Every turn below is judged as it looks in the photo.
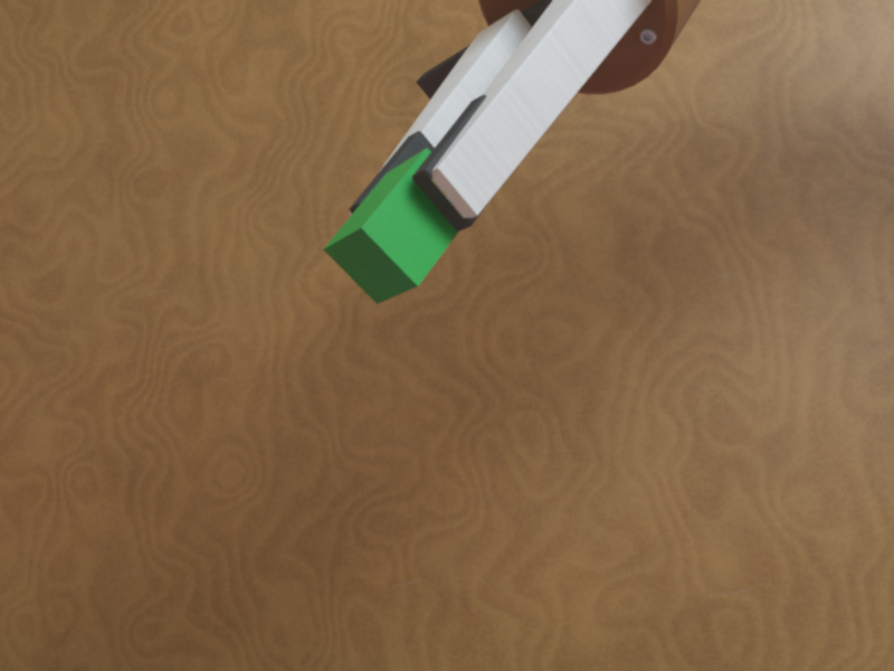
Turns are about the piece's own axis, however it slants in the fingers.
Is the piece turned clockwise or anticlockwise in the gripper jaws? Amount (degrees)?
4 deg anticlockwise

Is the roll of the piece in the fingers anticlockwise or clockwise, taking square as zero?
Anticlockwise

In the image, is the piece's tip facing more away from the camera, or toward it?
Toward
